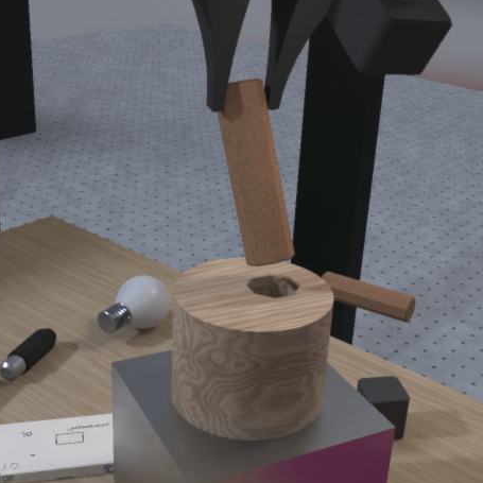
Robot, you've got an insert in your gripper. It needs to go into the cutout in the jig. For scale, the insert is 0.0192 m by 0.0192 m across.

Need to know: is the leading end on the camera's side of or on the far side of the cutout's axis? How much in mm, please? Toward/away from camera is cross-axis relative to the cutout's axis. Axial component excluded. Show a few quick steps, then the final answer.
Leading end at [271, 260], cutout at [273, 285]
Gap along the axis ≈ 9.9 mm
Pushed straight in, it lands at [269, 282]
Its miss has a component of 3.1 px away from the camera
Scale that way ≈ 1.05 px/mm
Offset = 3.1 / 1.05 = 3.0 mm
Answer: far side, 3.0 mm

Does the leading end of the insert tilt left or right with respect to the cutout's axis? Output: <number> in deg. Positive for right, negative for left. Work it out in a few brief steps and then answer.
Leading end at [271, 260]
50 mm back along its center line: [248, 143]
If it were straight, that would be at [279, 146]
The difference has a component of 31.5 px left
At about 2.48 px/mm, that's 31.5 / 2.48 = 12.7 mm
Its rear end leans asin(12.7 / 50) = 15° that way, so its leading end points right
Answer: 15

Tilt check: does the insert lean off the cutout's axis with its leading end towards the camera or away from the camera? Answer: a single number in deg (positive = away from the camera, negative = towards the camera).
-16

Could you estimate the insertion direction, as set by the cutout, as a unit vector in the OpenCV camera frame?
[-0.07, 0.90, 0.42]
